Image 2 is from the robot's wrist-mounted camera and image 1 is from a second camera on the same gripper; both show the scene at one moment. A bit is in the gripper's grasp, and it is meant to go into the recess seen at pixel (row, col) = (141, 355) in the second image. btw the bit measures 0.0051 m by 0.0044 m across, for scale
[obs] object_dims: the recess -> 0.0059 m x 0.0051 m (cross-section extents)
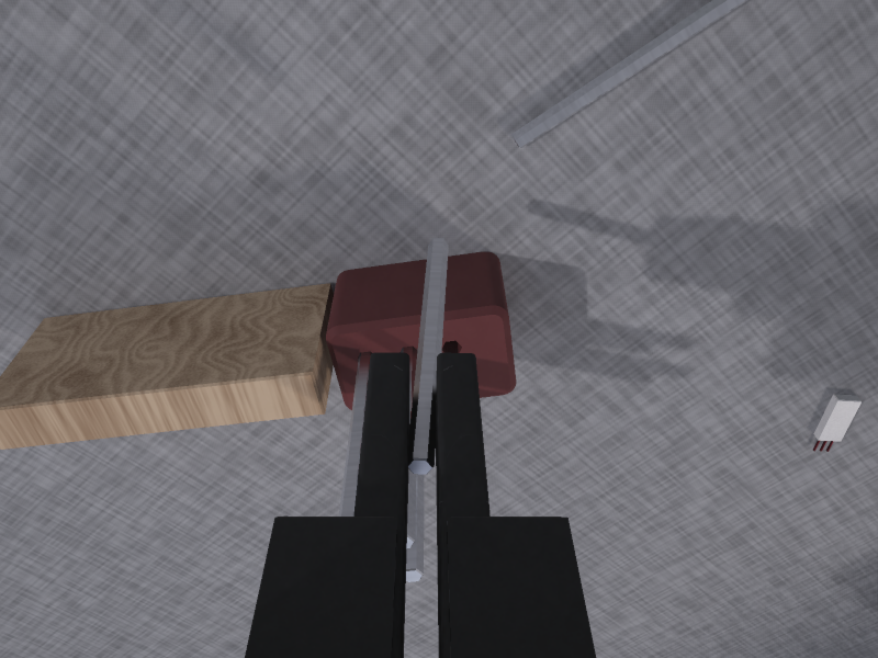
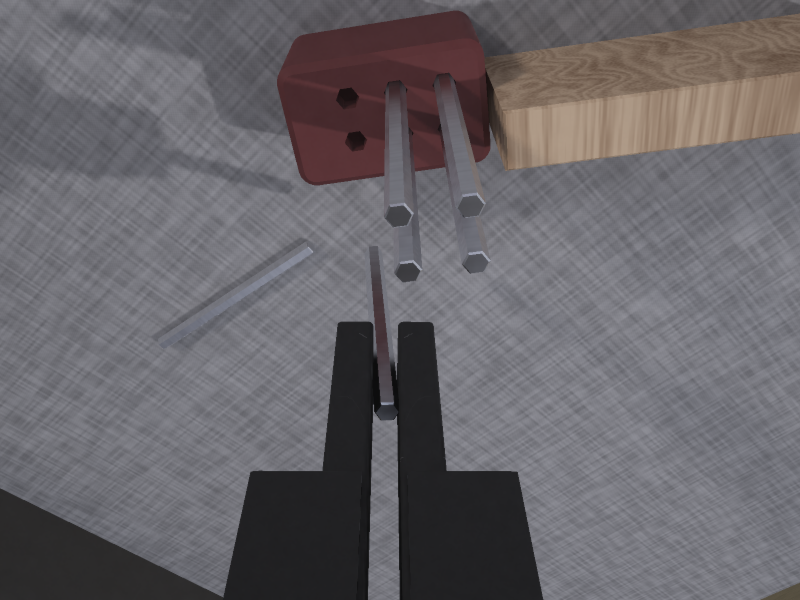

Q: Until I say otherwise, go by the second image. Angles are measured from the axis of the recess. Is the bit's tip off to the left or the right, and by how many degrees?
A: The left, 3°
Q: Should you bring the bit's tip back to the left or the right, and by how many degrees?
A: The right, 3°
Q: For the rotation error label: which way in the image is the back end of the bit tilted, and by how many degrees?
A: Right, 3°
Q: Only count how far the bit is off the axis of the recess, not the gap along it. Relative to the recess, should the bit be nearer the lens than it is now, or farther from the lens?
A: Nearer
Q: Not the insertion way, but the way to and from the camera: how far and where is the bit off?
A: 33 mm too far from the camera
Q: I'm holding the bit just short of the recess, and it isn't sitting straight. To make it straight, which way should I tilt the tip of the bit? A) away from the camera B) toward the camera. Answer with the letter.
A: B
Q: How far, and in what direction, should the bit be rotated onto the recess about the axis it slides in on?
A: 9 degrees counterclockwise
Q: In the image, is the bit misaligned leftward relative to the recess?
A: No
